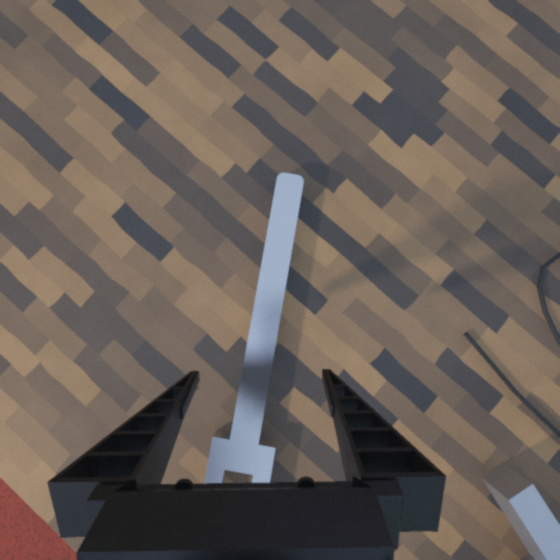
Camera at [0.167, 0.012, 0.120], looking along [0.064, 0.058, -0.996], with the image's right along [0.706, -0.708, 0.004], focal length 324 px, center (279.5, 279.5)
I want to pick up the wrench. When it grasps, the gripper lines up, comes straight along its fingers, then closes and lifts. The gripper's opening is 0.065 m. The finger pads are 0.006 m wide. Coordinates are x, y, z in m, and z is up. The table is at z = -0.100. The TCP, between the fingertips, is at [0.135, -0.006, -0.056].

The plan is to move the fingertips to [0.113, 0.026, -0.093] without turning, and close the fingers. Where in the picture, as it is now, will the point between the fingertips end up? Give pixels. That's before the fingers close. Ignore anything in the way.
[204, 352]

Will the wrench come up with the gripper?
No

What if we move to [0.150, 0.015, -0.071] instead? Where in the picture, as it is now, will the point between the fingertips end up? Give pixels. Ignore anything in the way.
[254, 325]

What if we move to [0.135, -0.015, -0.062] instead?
[272, 383]

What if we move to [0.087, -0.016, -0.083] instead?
[218, 435]

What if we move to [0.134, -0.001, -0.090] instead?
[257, 358]

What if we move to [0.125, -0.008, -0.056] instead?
[249, 391]

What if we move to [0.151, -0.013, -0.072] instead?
[289, 357]

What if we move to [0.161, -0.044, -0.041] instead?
[352, 398]
